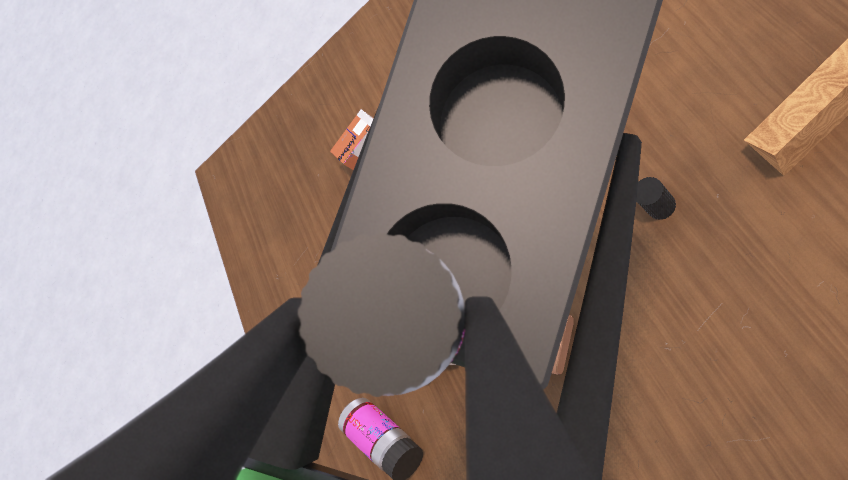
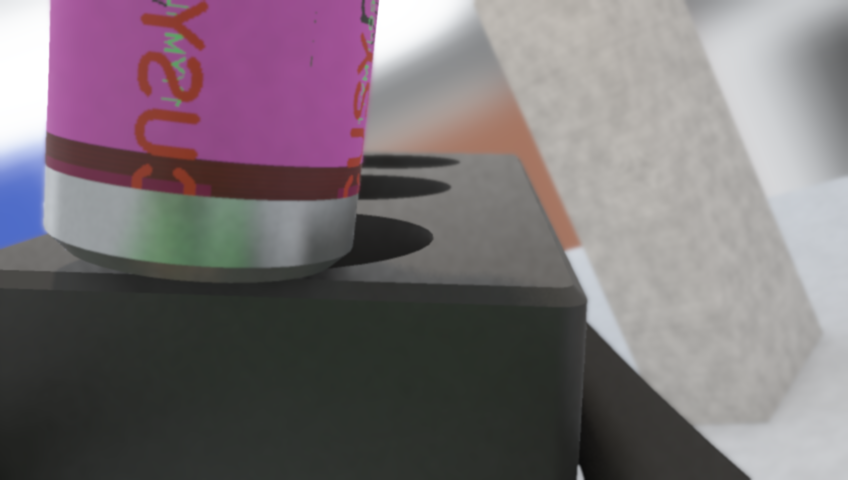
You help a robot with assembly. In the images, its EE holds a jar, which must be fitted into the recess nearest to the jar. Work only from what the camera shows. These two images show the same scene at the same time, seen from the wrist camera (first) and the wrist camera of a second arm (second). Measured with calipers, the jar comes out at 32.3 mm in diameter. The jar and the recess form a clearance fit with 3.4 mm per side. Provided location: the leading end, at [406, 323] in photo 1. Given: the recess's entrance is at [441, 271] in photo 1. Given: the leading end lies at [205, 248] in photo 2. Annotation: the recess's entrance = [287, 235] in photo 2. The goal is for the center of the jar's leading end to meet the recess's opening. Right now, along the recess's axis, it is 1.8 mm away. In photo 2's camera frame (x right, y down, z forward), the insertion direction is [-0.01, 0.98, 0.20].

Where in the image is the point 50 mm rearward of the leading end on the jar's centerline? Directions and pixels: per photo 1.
[388, 316]
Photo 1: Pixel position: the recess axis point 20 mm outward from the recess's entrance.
[430, 262]
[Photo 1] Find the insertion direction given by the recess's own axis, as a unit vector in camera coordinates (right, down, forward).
[0.17, 0.15, 0.97]
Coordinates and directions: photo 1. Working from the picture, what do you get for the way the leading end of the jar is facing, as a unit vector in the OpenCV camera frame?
[0.05, 0.14, 0.99]
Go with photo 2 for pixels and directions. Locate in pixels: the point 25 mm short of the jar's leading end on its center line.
[222, 17]
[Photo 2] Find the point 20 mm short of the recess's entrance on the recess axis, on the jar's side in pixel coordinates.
[283, 83]
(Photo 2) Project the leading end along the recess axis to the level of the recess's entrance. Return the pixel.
[206, 264]
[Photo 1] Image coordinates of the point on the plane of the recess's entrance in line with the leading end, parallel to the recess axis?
[408, 323]
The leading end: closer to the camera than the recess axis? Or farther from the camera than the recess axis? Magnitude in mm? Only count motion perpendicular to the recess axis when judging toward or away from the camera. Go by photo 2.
Closer, 14.6 mm
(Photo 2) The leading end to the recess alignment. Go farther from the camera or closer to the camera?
Farther
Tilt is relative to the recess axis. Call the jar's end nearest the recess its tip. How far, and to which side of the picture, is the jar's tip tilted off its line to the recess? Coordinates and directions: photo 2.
7° to the left
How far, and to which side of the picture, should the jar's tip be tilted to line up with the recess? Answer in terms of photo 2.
7° to the right
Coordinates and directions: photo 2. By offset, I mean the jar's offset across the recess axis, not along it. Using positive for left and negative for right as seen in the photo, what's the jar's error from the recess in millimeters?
+9.8 mm
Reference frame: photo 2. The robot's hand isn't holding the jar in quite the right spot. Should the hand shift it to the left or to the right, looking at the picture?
It should shift it to the right.
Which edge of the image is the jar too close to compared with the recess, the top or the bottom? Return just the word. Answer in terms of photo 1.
bottom
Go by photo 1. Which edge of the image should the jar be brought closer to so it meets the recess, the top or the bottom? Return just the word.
top
